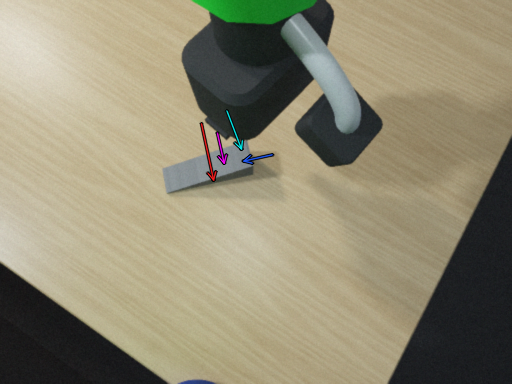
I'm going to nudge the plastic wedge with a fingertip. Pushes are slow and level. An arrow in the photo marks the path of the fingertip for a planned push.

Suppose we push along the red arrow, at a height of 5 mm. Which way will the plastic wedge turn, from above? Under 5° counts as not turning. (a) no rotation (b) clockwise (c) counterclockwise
c
